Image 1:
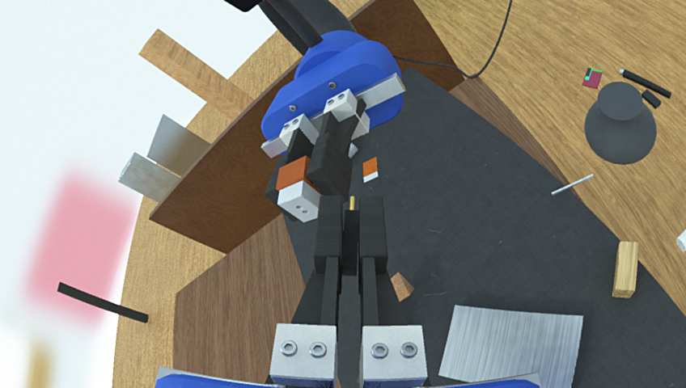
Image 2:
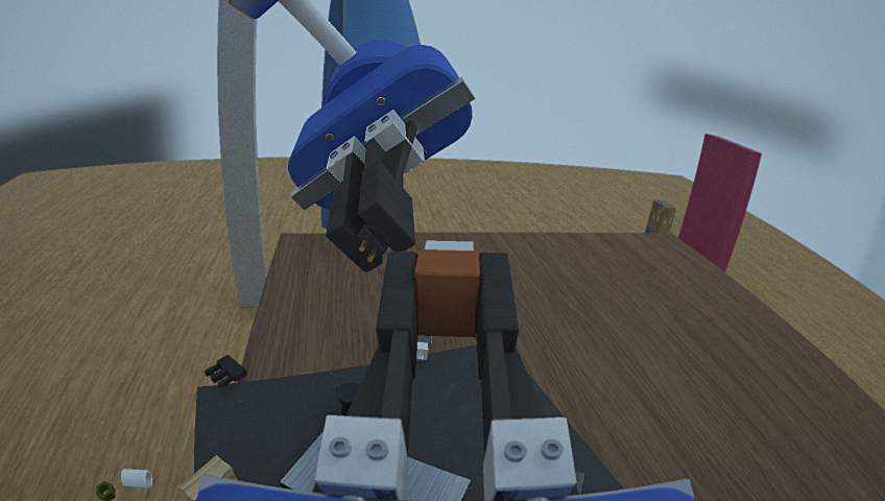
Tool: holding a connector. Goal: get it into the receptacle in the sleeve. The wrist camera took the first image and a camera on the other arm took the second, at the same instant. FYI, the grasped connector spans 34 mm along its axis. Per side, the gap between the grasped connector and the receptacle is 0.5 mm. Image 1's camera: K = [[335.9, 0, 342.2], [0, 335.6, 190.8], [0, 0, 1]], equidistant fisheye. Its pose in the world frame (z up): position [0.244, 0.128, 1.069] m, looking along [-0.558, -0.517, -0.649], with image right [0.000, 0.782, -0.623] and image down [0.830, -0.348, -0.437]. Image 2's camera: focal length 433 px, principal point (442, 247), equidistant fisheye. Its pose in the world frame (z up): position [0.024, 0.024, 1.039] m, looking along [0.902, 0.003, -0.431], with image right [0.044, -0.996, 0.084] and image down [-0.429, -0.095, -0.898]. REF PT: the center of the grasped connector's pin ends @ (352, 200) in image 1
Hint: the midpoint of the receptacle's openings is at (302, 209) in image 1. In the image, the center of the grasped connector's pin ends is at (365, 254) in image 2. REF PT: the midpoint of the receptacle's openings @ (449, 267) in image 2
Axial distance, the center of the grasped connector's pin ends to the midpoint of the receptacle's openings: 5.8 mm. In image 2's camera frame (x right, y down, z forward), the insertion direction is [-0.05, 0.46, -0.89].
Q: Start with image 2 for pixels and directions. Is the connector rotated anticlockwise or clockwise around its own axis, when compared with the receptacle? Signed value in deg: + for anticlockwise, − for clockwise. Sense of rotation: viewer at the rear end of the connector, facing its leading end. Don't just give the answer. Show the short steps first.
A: Across its leading end, its midline runs from (360, 246) to (371, 261)
Matched to the receptacle, that would run from (365, 245) to (366, 262)
So it's rolled about 33° clockwise
So: -33
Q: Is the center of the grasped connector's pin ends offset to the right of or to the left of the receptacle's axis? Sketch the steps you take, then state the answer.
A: Leading end at (365, 254), receptacle at (449, 267)
Gap along the axis ≈ 5.8 mm
Pushed straight in, it lands at (362, 262)
Its miss has a component of 85.9 px to the left
Scale that way ≈ 2.85 px/mm
Offset = 85.9 / 2.85 = 30.1 mm
So: left
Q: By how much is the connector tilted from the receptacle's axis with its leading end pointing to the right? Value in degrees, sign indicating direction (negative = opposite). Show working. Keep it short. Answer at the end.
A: Leading end at (365, 254)
10 mm back along its center line: (372, 242)
If it were straight, that would be at (371, 242)
The difference has a component of 1.4 px to the right
At about 2.57 px/mm, that's 1.4 / 2.57 = 0.5 mm
Its rear end leans asin(0.5 / 10) = 3° that way, so its leading end points to the left
So: -3
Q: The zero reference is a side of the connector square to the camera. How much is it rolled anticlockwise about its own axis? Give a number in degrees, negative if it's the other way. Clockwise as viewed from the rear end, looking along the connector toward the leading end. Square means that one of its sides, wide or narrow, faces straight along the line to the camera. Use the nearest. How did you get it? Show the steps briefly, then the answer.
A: Across its leading end, its midline runs from (360, 246) to (371, 261)
Square to the camera, that would run from (357, 249) to (374, 259)
So it's rolled about 27° anticlockwise
So: +27
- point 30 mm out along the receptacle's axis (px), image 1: (297, 264)
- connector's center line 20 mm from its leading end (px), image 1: (350, 240)
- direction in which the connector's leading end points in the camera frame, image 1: [0.05, -0.84, 0.54]
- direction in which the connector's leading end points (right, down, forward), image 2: [-0.10, 0.44, -0.89]
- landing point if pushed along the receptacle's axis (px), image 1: (352, 189)
